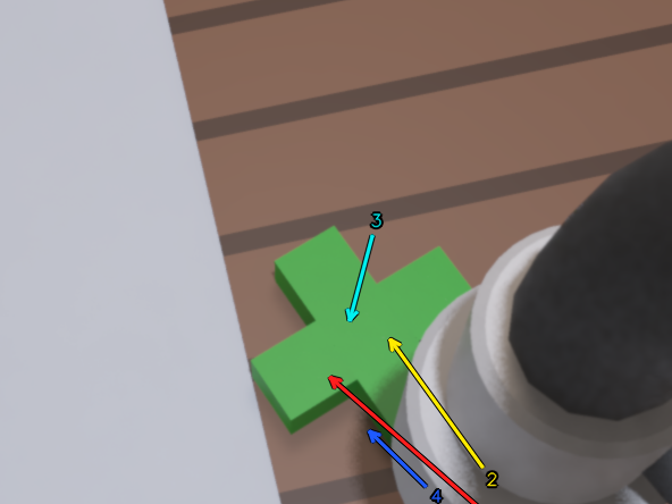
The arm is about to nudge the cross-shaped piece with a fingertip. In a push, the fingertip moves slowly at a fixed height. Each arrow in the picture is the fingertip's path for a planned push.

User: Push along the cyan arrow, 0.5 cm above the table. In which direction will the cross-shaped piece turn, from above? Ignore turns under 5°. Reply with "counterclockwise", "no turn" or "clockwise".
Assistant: counterclockwise
